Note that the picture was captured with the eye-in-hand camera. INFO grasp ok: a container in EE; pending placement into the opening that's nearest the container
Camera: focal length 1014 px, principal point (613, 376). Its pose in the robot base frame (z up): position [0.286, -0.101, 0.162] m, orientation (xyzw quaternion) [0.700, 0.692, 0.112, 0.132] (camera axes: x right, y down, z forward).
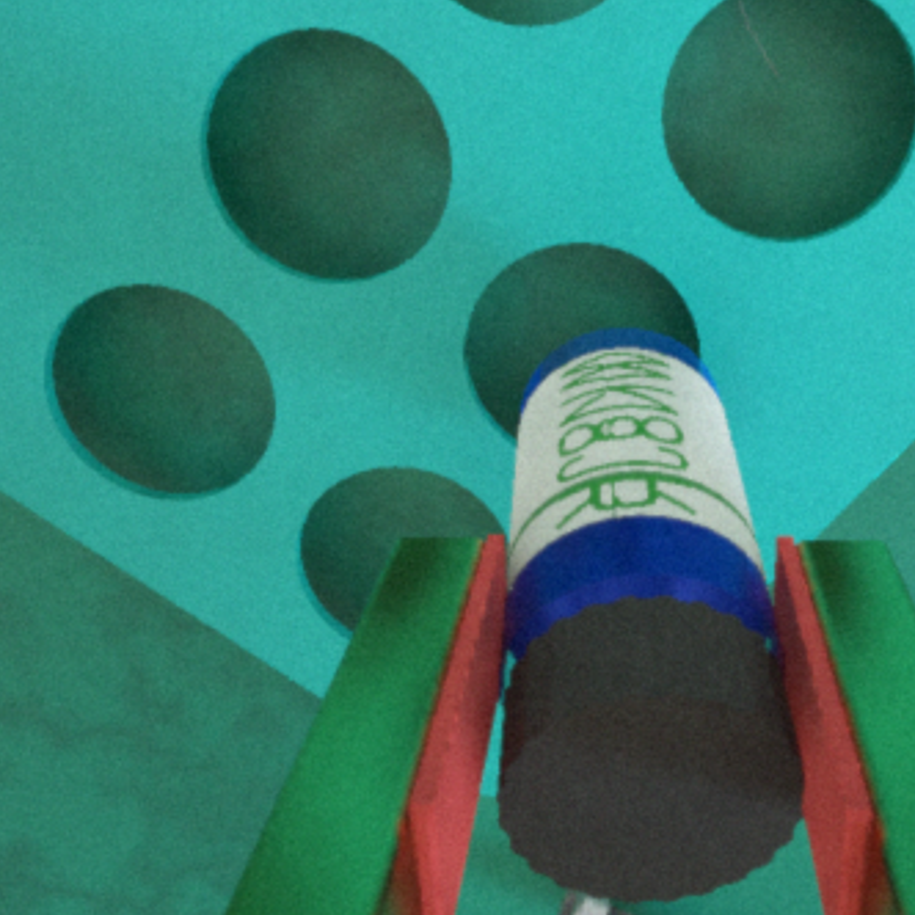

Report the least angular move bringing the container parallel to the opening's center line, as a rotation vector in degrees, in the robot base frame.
[3, -9, 0]
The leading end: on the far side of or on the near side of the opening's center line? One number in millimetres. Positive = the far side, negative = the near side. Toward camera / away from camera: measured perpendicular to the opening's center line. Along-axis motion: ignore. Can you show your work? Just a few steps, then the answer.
Leading end at (620, 410), opening at (581, 359)
Gap along the axis ≈ 10.3 mm
Pushed straight in, it lands at (621, 385)
Its miss has a component of 21.9 px to the far side
Scale that way ≈ 6.03 px/mm
Offset = 21.9 / 6.03 = 3.6 mm
Answer: 3.6
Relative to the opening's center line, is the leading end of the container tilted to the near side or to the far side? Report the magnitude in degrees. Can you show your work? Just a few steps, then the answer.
If it were straight, the container would be seen about 22° from end-on
It's seen about 31° from end-on
Its rear end leans 31 - 22 = 9° to the far side, so its leading end points to the near side
Answer: near side, 9 degrees
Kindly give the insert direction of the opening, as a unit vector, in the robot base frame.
[0.00, 0.00, -1.00]
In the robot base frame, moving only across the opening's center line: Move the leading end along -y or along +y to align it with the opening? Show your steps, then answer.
Move right ≈ -6.7 mm, along [0.12, 0.99, 0.00]
Move to the far side ≈ -3.6 mm, along [0.99, -0.12, 0.00]
y: -6.7 × 0.99 + -3.6 × -0.12 = -6.2 mm
Answer: -y
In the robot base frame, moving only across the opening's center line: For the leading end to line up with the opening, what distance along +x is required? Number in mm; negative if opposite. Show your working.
Move right ≈ -6.7 mm, along [0.12, 0.99, 0.00]
Move to the far side ≈ -3.6 mm, along [0.99, -0.12, 0.00]
x: -6.7 × 0.12 + -3.6 × 0.99 = -4.4 mm
Answer: -4.4
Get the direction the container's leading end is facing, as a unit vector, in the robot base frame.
[-0.16, -0.06, -0.99]
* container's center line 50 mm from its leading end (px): (640, 657)
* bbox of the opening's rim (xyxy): [463, 242, 700, 467]
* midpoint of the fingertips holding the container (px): (639, 591)
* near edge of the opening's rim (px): (593, 243)
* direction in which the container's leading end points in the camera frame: [-0.04, -0.49, 0.87]
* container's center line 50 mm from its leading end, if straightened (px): (611, 594)
